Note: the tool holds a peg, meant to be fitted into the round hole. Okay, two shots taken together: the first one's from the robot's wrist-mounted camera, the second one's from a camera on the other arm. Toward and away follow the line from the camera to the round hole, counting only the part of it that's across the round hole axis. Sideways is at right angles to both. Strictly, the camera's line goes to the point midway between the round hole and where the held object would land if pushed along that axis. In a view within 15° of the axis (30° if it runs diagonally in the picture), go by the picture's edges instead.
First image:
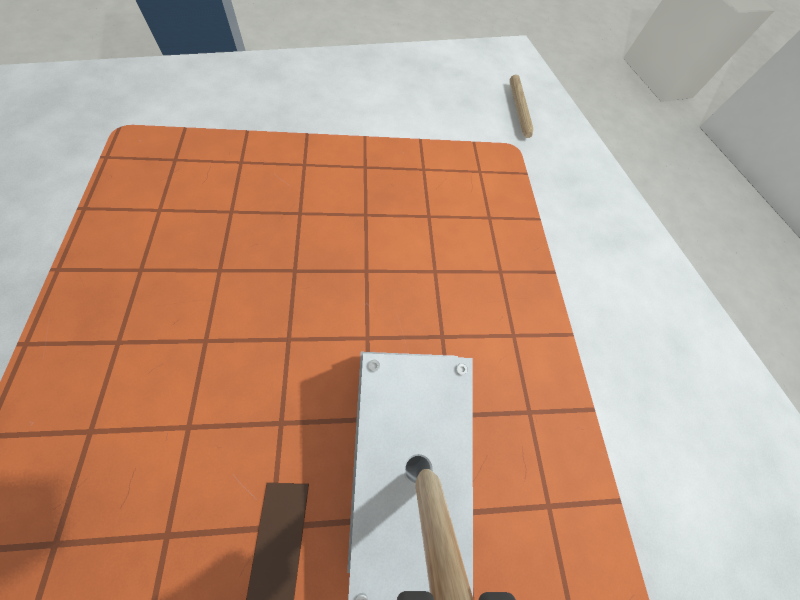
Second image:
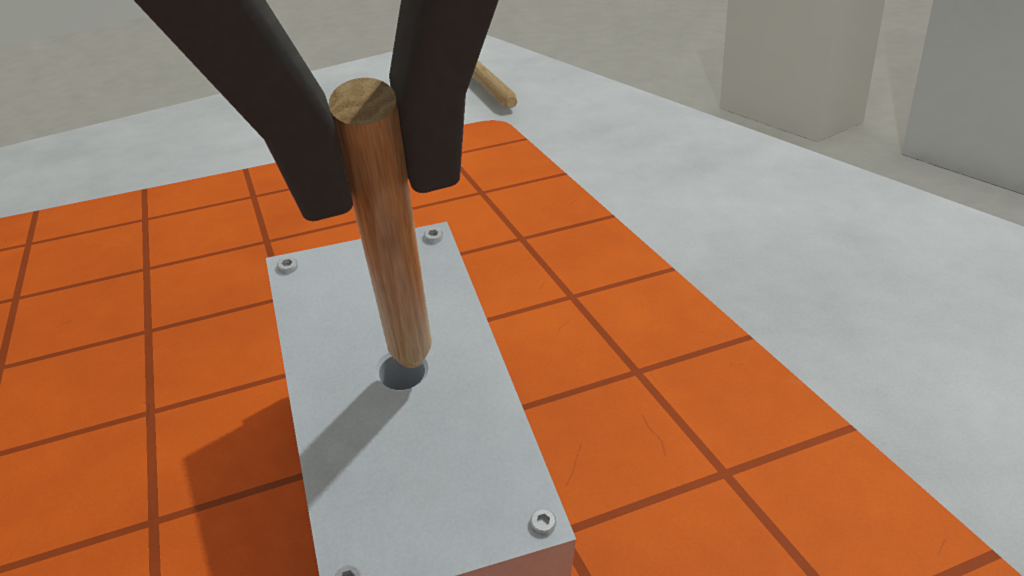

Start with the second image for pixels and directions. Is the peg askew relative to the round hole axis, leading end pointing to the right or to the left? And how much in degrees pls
2° right
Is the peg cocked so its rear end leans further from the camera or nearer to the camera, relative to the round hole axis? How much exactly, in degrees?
11° nearer
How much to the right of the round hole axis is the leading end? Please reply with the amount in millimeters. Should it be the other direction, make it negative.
2.9
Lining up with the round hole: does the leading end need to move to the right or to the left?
Left
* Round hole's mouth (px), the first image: (418, 470)
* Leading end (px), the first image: (426, 476)
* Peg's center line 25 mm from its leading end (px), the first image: (433, 512)
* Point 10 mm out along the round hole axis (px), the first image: (421, 477)
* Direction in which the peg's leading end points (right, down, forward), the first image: [-0.02, 0.02, 1.00]
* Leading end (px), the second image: (411, 355)
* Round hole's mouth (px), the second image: (401, 369)
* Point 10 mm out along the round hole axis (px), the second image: (398, 343)
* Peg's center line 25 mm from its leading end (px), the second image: (401, 301)
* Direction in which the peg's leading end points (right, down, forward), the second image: [-0.01, 0.55, 0.84]
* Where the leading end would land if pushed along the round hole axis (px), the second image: (413, 369)
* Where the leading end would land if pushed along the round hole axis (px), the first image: (424, 472)
